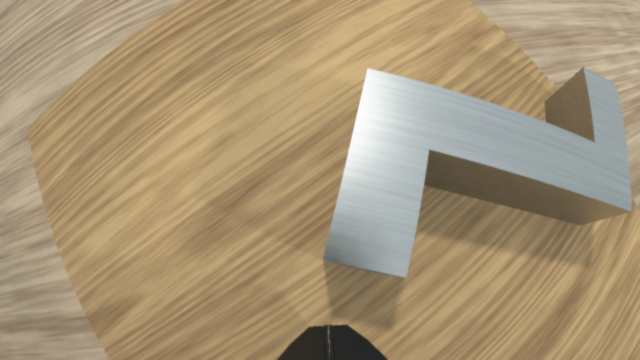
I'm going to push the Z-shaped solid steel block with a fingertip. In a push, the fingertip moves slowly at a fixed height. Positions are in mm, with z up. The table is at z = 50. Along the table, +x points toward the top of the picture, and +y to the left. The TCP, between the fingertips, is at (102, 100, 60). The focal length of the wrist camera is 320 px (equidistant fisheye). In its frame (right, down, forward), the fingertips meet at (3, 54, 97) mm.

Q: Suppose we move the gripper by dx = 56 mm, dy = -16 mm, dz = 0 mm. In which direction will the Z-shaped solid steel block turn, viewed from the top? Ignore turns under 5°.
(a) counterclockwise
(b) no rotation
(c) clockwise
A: c

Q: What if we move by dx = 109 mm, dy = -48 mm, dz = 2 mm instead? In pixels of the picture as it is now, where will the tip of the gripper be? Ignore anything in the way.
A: (439, 57)
